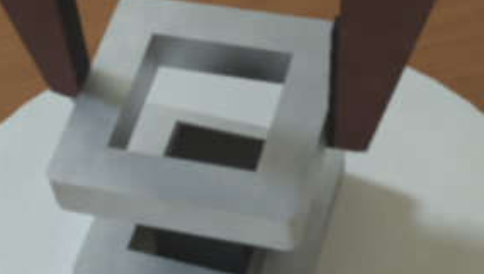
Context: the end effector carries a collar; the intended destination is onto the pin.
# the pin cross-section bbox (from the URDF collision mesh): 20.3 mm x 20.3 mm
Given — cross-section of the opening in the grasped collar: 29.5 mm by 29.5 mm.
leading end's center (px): x=207, y=131
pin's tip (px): x=207, y=162
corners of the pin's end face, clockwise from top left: x=181, y=123, x=256, y=139, x=233, y=203, x=157, y=185
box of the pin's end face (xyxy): [157, 123, 256, 203]
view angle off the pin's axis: 36 degrees
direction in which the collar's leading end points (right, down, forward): [0.10, 0.54, 0.83]
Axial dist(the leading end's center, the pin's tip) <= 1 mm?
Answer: no
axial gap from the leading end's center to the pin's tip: 8.4 mm
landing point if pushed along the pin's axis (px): x=209, y=156
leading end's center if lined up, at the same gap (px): x=204, y=138
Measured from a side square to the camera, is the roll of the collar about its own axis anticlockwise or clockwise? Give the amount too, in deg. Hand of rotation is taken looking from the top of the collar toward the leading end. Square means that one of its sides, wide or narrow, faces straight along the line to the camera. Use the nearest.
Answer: 24 degrees clockwise
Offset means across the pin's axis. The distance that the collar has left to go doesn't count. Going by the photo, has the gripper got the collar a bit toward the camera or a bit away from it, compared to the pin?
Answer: A bit away from the camera, 1.5 mm.
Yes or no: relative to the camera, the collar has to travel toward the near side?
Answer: Yes
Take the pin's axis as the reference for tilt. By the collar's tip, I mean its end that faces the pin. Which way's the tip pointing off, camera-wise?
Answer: Toward the camera.
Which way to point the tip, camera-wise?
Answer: Away from the camera.
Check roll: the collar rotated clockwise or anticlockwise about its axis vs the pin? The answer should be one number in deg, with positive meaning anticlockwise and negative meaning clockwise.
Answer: +2
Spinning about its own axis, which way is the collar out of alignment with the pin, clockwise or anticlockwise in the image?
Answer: It's out anticlockwise.
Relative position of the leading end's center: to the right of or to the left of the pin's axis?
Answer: right
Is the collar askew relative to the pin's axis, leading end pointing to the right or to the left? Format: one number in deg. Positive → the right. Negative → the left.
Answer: +3
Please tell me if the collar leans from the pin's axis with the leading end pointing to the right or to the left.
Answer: right
